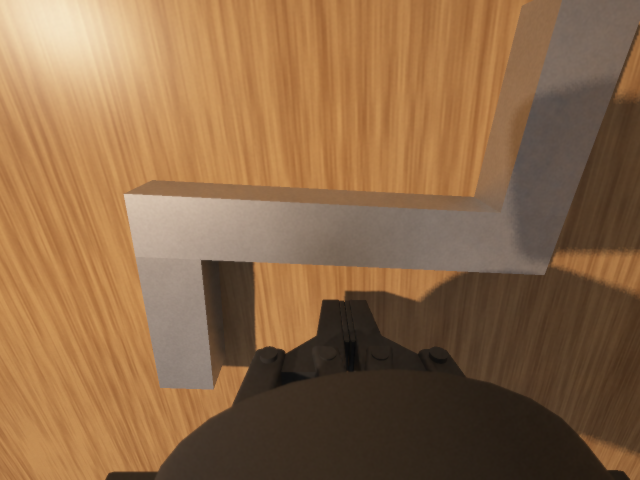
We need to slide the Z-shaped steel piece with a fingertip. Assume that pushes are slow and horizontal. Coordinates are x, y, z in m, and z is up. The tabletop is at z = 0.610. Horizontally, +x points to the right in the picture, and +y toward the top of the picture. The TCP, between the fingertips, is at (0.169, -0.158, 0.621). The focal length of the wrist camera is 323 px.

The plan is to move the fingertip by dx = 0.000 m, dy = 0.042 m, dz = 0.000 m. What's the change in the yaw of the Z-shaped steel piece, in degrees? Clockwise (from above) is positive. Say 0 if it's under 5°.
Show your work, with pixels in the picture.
The push goes from (343, 315) to (348, 199).
In the picture, it goes mostly up.
The center of mass is at (344, 226).
The push's line passes through the center of mass.
Pushing up, through the center of mass, slides it with almost no turn.
Answer: 0
